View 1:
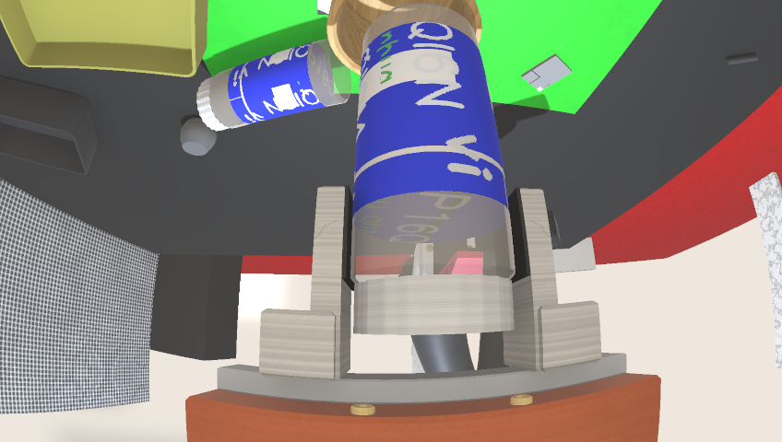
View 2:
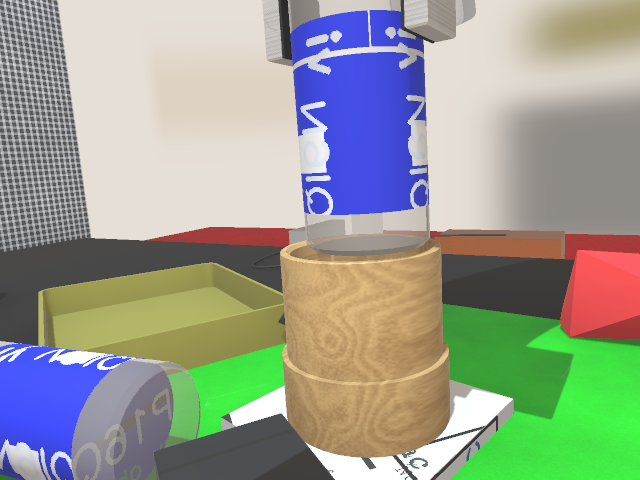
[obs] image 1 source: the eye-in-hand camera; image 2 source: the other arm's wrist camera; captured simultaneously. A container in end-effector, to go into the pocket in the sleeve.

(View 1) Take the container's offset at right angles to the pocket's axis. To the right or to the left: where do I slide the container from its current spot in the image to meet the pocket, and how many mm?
To the left, 5.3 mm

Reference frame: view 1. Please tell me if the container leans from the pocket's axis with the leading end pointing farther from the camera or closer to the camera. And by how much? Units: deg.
0°

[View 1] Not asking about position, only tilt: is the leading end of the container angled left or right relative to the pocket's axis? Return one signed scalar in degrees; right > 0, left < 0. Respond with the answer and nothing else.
0

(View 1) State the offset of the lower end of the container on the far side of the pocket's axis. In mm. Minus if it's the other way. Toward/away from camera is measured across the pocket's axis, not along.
4.4

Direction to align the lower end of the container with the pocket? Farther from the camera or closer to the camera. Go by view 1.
Closer
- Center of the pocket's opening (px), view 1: (404, 34)
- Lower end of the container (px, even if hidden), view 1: (419, 45)
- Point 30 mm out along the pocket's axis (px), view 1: (408, 93)
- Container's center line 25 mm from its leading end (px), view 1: (423, 93)
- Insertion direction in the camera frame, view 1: [0.00, -0.95, 0.32]
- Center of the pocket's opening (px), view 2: (359, 245)
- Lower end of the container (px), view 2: (367, 244)
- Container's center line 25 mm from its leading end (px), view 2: (363, 172)
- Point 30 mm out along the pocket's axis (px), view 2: (354, 162)
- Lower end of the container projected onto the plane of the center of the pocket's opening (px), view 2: (368, 248)
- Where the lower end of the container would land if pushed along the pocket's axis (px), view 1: (419, 42)
